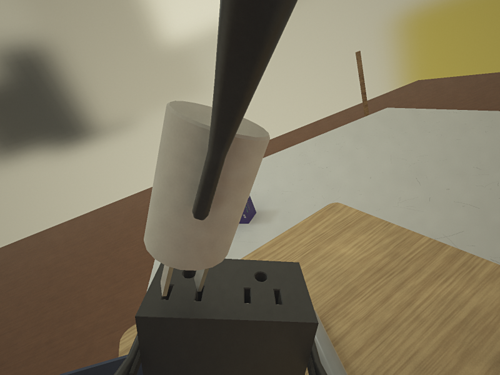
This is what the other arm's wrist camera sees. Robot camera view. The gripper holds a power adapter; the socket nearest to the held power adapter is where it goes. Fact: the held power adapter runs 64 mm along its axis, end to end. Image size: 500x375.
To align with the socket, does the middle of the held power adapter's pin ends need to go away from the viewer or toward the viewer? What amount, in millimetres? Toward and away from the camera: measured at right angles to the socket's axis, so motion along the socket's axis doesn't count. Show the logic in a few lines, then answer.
Leading end at (178, 276), socket at (186, 282)
Gap along the axis ≈ 7.9 mm
Pushed straight in, it lands at (179, 291)
Its miss has a component of 7.9 px toward the viewer
Scale that way ≈ 1.81 px/mm
Offset = 7.9 / 1.81 = 4.4 mm
Final answer: Away, 4.4 mm
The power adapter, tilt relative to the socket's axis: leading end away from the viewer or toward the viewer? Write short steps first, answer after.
If it were straight, the power adapter would be seen about 48° from end-on
It's seen about 42° from end-on
Its back end leans 48 - 42 = 6° toward the viewer, so its leading end points away from the viewer
Final answer: Away
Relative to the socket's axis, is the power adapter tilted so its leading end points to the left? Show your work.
Leading end at (178, 276)
20 mm back along its center line: (189, 237)
If it were straight, that would be at (177, 233)
The difference has a component of 12.1 px to the right
At about 2.89 px/mm, that's 12.1 / 2.89 = 4.2 mm
Its back end leans asin(4.2 / 20) = 12° that way, so its leading end points to the left
Final answer: Yes
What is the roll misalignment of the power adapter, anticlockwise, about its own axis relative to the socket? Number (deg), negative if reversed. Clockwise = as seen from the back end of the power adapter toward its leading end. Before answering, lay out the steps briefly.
Across its leading end, its midline runs from (159, 278) to (196, 274)
Matched to the socket, that would run from (160, 272) to (196, 280)
So it's rolled about 23° anticlockwise
Final answer: 23
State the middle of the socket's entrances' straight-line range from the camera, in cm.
11.2 cm
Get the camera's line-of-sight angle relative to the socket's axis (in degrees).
46 degrees
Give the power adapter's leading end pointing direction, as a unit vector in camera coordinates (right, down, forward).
[-0.31, 0.86, 0.41]
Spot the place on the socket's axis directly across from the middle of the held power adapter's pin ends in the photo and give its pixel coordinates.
(186, 268)
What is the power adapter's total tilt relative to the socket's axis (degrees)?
14 degrees
